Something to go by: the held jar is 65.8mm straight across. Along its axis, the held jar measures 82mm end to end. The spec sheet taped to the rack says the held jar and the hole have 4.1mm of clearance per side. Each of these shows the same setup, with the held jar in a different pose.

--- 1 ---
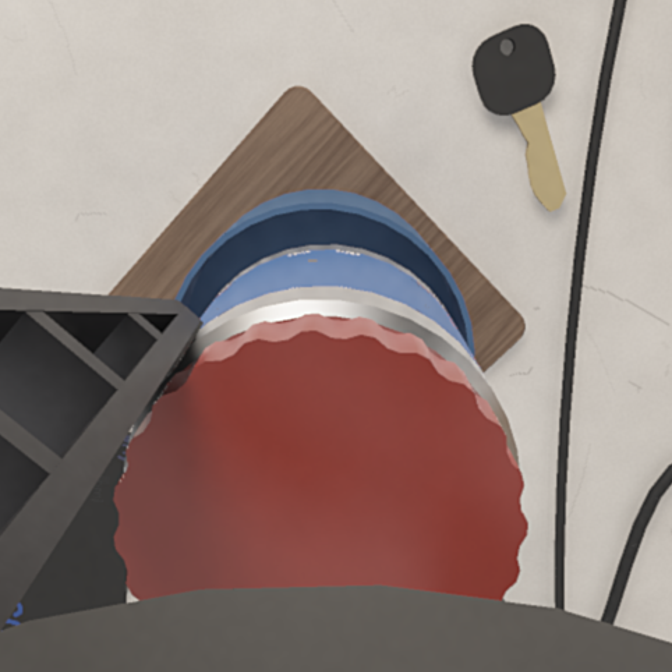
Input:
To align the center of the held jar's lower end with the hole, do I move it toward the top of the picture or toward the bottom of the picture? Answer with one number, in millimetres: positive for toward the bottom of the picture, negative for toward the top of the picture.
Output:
-2.4
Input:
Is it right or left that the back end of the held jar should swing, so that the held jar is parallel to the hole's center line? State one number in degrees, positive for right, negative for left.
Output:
+0.4
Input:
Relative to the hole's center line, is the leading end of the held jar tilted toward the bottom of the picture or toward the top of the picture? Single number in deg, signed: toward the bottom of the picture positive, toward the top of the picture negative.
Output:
-0.2
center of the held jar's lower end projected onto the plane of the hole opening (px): (326, 374)
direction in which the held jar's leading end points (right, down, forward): [0.01, -0.39, 0.92]

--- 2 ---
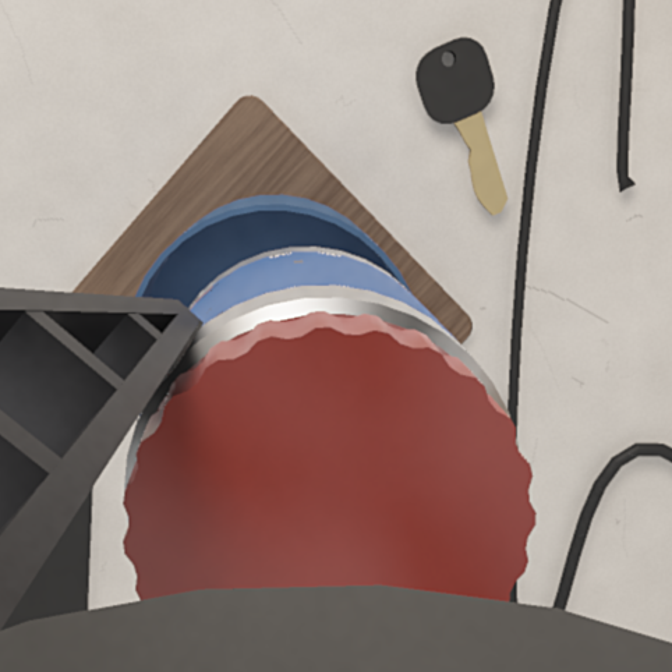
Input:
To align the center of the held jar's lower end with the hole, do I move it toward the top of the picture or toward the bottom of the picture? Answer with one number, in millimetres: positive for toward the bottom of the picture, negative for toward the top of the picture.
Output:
-2.3
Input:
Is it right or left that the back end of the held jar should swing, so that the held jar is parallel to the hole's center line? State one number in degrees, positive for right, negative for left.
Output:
-1.2
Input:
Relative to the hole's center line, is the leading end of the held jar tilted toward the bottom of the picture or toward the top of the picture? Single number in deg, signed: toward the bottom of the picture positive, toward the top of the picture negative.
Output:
-0.8
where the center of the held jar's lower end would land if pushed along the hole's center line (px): (303, 369)
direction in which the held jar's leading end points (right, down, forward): [-0.07, -0.37, 0.92]
